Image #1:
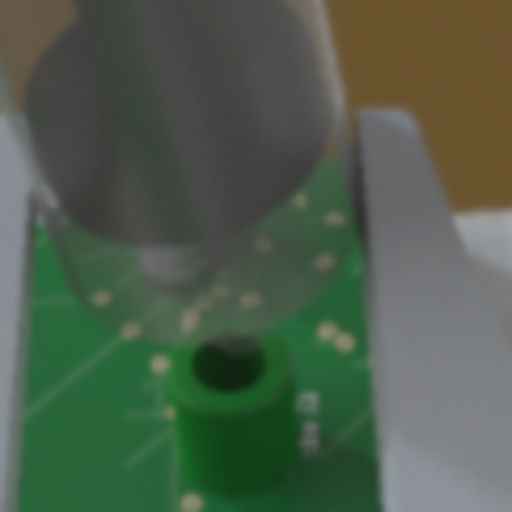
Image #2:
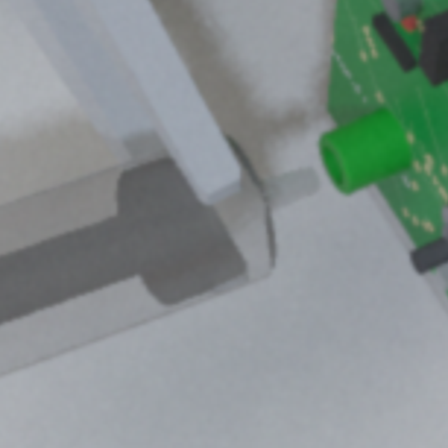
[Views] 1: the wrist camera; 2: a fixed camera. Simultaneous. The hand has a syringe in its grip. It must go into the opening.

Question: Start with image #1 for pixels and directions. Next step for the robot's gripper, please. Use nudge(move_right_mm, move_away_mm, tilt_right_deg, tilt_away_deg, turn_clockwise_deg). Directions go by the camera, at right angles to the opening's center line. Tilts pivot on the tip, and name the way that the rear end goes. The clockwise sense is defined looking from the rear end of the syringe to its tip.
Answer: nudge(-1.2, -0.1, 7, 0, 0)
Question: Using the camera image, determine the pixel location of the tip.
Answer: (242, 333)
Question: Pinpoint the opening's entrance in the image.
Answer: (229, 362)
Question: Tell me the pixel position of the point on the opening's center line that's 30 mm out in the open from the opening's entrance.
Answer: (198, 78)
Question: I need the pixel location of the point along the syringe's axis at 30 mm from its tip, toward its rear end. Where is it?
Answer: (159, 48)
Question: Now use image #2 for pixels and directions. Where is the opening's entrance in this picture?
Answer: (333, 165)
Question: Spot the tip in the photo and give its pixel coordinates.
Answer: (313, 178)
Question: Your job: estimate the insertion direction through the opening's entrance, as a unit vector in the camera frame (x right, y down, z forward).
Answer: [0.85, -0.34, 0.40]
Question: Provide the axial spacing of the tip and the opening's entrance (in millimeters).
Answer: 3.3 mm
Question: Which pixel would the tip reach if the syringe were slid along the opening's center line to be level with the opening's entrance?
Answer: (333, 170)
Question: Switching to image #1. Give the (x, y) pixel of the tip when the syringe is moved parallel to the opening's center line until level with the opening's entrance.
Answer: (244, 360)
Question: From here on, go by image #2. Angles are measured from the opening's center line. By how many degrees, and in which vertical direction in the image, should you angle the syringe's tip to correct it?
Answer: 4° up
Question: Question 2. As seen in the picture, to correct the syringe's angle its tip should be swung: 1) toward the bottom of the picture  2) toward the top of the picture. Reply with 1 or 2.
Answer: 2
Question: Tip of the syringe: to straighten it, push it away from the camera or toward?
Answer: Toward
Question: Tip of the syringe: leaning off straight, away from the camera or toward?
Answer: Away
